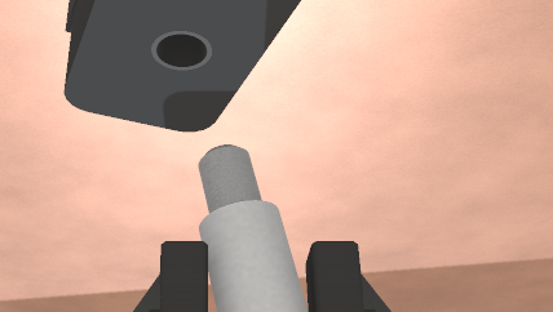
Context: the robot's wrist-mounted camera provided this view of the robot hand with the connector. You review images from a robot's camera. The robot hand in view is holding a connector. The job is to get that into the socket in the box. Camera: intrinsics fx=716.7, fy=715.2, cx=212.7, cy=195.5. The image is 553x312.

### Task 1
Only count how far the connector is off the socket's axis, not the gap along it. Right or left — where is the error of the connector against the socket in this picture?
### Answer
Right
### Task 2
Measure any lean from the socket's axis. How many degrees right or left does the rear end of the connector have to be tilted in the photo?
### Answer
12° left.
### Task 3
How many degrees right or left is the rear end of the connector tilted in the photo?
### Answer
12° right.
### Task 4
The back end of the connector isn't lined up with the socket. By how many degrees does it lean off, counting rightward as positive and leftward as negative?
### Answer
+12°
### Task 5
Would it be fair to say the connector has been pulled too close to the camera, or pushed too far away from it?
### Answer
pulled
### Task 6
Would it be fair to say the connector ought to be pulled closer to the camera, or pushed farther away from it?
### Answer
pushed
